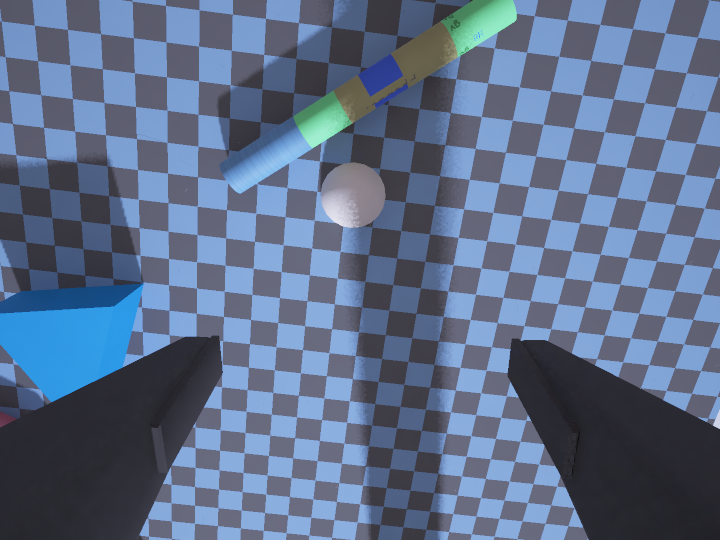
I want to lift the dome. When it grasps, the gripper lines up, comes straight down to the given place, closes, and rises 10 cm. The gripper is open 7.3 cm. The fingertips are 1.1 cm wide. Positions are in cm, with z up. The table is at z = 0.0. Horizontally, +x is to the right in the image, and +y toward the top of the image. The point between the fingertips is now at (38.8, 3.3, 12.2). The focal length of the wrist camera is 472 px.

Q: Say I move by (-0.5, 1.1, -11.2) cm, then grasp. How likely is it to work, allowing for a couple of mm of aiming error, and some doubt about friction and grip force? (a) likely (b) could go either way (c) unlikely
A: c

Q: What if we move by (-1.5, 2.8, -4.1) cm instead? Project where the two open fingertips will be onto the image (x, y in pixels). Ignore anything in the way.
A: (203, 214) and (432, 216)

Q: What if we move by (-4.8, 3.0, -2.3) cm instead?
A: (68, 219) and (326, 221)

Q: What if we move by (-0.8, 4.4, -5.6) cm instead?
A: (234, 156) and (451, 157)

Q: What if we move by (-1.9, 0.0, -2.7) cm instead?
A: (186, 311) and (422, 313)
